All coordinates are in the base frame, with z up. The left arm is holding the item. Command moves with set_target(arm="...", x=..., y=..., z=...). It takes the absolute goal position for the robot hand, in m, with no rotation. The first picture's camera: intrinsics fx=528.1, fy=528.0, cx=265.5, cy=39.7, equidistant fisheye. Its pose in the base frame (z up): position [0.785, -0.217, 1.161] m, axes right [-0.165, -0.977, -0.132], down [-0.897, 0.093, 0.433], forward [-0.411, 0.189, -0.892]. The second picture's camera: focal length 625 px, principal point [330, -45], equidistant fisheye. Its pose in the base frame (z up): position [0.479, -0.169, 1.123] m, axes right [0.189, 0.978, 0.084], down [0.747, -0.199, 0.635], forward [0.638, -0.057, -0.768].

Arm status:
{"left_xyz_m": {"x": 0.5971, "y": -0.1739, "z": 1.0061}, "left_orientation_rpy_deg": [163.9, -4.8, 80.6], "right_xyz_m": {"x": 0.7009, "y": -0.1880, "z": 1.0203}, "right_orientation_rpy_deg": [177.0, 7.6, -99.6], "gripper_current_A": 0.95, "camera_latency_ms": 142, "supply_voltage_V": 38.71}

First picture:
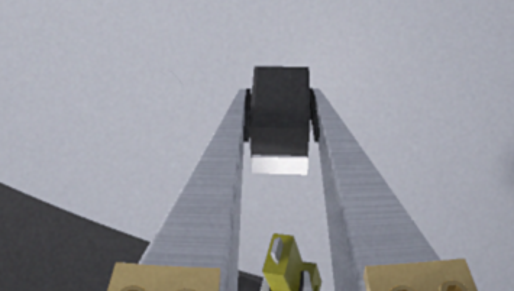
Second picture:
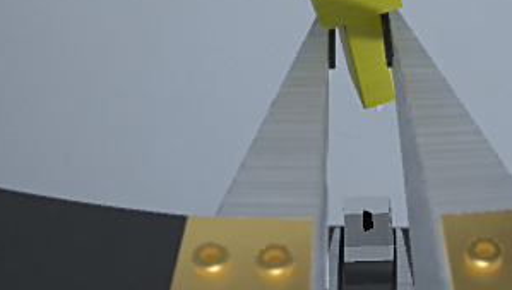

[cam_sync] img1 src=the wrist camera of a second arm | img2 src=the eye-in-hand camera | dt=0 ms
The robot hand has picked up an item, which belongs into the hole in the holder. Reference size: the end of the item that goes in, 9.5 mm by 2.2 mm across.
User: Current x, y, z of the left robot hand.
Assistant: {"x": 0.5971, "y": -0.1739, "z": 1.0061}
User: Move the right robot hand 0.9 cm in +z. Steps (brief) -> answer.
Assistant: Now at {"x": 0.7009, "y": -0.1880, "z": 1.0203}
Move by {"x": 0.0000, "y": 0.0000, "z": 0.0090}
x: 0.7009 + 0.0000 = 0.7009
y: -0.1880 + 0.0000 = -0.1880
z: 1.0203 + 0.0090 = 1.0293
Answer: set_target(arm="right", x=0.7009, y=-0.1880, z=1.0293)
